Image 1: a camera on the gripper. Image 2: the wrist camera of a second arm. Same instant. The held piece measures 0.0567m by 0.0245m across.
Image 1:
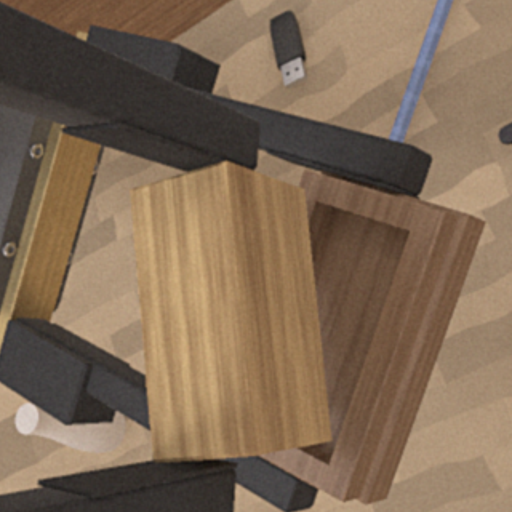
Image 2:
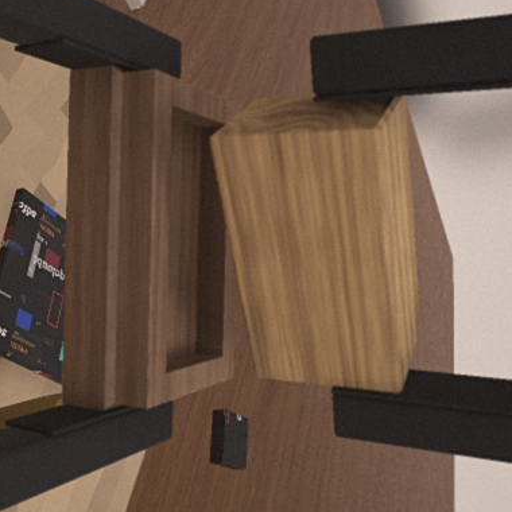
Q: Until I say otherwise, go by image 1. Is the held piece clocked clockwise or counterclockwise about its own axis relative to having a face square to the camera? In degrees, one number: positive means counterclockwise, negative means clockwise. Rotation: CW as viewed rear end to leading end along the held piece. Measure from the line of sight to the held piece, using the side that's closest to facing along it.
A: 12
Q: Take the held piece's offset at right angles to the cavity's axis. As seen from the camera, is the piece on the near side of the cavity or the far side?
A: far
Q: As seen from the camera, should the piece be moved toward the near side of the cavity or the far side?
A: near
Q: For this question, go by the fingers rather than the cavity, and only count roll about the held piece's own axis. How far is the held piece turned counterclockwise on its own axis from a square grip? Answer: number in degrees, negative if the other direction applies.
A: 11
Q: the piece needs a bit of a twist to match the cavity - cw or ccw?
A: cw
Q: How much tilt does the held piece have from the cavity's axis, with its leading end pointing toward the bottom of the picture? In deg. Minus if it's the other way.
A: -1
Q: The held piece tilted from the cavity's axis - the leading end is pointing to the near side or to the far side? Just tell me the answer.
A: far side
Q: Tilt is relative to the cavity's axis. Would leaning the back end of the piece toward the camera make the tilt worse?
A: Yes
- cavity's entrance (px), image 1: [322, 331]
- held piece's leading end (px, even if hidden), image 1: [273, 320]
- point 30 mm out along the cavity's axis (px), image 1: [252, 325]
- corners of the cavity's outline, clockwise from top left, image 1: [316, 200], [410, 231], [328, 465], [244, 420]
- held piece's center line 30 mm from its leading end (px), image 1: [194, 315]
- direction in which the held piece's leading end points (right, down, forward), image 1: [0.51, 0.04, 0.86]
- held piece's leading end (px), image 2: [253, 239]
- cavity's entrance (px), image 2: [199, 240]
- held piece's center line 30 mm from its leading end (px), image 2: [390, 243]
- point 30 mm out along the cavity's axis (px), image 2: [319, 243]
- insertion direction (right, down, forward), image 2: [-0.88, -0.02, 0.48]
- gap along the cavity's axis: 16 mm
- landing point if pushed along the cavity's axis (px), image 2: [190, 238]
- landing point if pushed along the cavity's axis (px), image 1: [309, 324]
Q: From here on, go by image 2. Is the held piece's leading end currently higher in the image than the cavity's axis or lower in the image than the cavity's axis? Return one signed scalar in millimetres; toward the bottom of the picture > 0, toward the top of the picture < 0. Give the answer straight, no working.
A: 0
